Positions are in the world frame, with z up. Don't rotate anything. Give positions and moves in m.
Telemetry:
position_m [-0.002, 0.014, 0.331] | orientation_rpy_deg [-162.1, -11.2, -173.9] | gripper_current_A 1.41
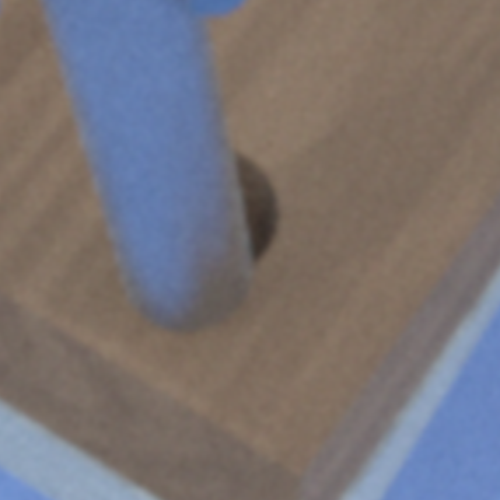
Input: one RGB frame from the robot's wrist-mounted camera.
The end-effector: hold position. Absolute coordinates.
[-0.002, 0.014, 0.331]
